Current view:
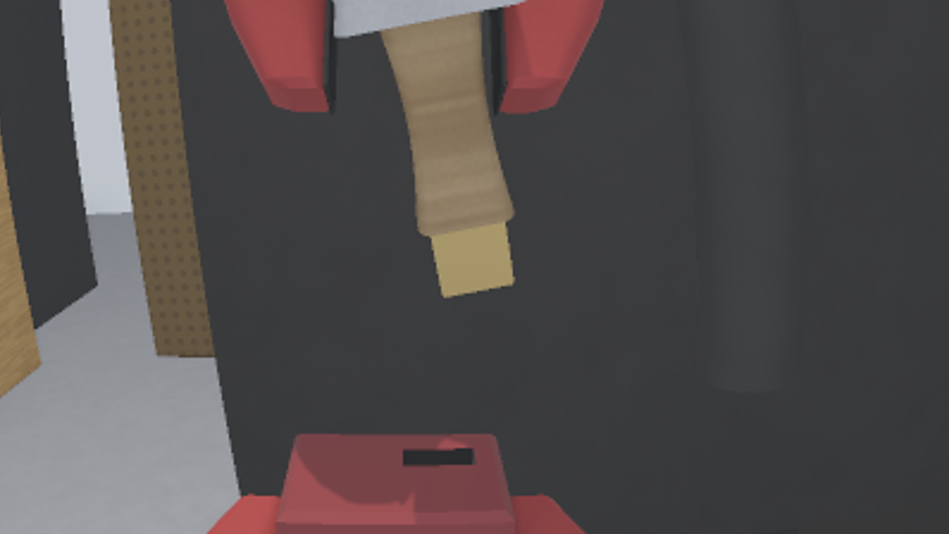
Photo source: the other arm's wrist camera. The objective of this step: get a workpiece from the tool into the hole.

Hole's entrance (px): (438, 457)
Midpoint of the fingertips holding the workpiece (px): (414, 100)
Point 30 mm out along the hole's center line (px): (442, 292)
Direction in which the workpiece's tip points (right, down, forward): [0.19, 0.89, 0.40]
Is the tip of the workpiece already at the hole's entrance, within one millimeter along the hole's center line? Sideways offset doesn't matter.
No
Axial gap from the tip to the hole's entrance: 30.5 mm
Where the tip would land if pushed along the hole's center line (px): (470, 447)
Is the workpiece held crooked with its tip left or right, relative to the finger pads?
Right
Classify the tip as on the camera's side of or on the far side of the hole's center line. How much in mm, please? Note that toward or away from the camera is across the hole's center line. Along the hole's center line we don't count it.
Far side, 3.6 mm
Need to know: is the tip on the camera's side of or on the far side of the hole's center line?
Far side
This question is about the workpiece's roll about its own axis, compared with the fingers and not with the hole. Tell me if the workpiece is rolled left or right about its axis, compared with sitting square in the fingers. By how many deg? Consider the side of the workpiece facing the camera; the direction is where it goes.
Right, 3°
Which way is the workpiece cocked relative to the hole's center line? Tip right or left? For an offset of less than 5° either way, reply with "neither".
Right
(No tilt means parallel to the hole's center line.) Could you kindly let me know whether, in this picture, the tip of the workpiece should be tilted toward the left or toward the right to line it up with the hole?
The tip should be tilted toward the left.
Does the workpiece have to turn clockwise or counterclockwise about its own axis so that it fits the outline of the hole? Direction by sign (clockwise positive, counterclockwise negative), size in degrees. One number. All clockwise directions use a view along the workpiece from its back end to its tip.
1
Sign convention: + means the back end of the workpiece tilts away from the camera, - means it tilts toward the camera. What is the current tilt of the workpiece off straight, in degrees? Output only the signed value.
-16
